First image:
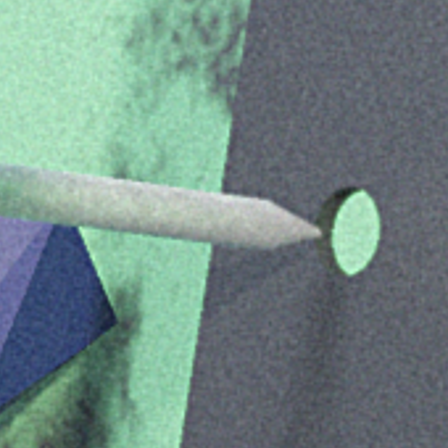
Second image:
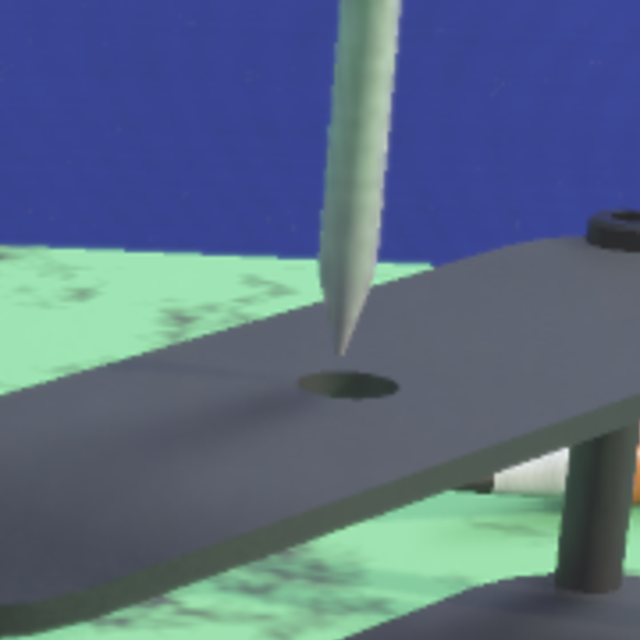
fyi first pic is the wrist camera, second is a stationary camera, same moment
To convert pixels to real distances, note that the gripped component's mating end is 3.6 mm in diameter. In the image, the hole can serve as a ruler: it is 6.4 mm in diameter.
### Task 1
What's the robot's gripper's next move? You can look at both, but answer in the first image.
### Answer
It's lined up and straight, so push it straight in.
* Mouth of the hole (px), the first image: (345, 231)
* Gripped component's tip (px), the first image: (318, 233)
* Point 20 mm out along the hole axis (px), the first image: (127, 197)
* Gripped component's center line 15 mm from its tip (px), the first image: (156, 210)
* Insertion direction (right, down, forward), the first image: [0.87, 0.14, 0.47]
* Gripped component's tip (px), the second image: (339, 354)
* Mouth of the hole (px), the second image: (348, 385)
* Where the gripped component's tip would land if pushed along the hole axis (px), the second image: (336, 384)
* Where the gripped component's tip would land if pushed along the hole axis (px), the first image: (339, 236)
